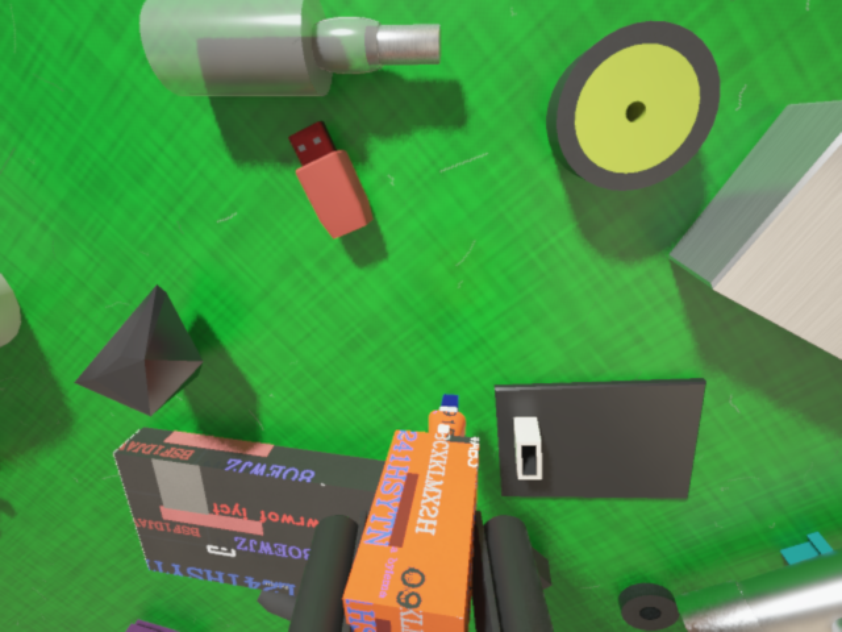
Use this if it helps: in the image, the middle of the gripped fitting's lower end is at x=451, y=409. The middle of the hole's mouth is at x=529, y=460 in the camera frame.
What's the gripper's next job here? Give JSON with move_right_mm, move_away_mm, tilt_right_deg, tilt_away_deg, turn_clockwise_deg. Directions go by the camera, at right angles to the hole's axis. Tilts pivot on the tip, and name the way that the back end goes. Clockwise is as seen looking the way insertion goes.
{"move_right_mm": 24.0, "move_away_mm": 22.8, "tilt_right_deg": 2, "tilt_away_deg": -1, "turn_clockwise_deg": -6}
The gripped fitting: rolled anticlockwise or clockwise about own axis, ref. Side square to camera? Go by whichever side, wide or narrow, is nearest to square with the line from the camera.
anticlockwise
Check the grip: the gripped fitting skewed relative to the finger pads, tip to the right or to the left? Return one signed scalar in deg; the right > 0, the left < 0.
+10
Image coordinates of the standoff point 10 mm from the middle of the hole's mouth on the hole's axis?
x=532, y=483
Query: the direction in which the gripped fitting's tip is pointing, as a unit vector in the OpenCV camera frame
[0.17, -0.42, 0.89]
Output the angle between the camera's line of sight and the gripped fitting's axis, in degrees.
38
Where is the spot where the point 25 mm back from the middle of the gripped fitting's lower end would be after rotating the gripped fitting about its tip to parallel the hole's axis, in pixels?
x=445, y=467
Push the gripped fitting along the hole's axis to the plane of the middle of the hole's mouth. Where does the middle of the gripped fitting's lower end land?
x=452, y=402
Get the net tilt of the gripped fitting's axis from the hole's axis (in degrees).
3
